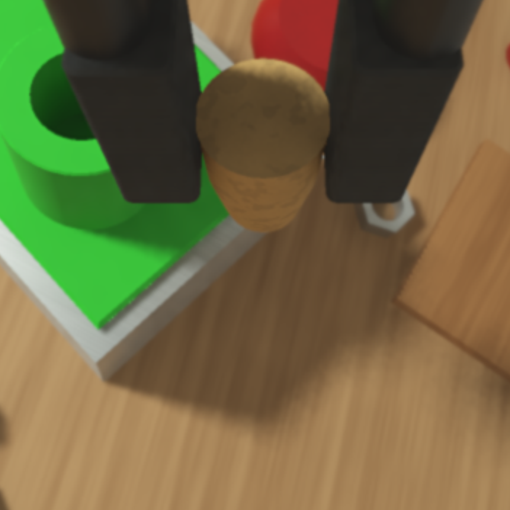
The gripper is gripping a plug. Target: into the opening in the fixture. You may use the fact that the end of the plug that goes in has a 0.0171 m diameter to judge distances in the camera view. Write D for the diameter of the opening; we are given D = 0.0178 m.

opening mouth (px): [82, 94]
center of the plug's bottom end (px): [262, 196]
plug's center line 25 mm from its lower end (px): [262, 125]
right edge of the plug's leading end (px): [301, 199]
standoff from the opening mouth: 5.5 mm
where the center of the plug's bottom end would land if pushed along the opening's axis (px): [257, 205]
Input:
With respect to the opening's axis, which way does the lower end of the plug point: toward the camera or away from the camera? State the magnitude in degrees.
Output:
toward, 3.4°
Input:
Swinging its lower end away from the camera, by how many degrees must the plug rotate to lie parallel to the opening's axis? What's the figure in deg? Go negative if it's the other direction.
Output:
3.4
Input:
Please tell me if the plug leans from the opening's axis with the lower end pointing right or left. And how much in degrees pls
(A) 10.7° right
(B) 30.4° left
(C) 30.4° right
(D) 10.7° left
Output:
A
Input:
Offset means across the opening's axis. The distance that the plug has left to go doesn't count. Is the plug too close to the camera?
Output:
Yes.
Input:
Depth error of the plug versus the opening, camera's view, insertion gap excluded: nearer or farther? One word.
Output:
nearer
